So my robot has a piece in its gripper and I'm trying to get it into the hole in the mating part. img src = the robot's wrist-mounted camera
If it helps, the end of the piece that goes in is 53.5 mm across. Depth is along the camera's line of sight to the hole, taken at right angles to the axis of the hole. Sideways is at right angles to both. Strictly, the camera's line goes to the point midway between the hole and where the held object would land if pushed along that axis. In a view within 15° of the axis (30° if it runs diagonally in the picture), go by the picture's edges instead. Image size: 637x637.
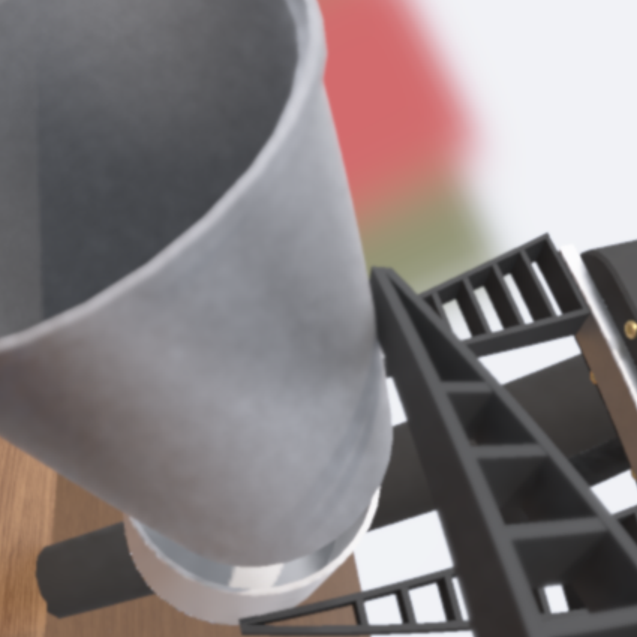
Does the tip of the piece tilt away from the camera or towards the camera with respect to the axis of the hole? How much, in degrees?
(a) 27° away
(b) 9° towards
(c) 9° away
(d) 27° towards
c

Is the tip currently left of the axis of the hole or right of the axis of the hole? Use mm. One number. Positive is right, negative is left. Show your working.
Tip at (259, 436), hole at (252, 463)
Gap along the axis ≈ 14.9 mm
Pushed straight in, it lands at (250, 463)
Its miss has a component of 1.5 px left
Scale that way ≈ 4.55 px/mm
Offset = 1.5 / 4.55 = 0.3 mm
Final answer: -0.3

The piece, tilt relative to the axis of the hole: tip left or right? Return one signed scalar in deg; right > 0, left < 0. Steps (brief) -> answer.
Tip at (259, 436)
50 mm back along its center line: (168, 305)
If it were straight, that would be at (304, 287)
The difference has a component of 124.9 px left
At about 7.09 px/mm, that's 124.9 / 7.09 = 17.6 mm
Its rear end leans asin(17.6 / 50) = 21° that way, so its tip points right
Final answer: +21
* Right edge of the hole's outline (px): (371, 500)
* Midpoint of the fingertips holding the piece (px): (164, 280)
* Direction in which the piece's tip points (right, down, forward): [0.39, 0.49, 0.77]
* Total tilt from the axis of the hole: 22°
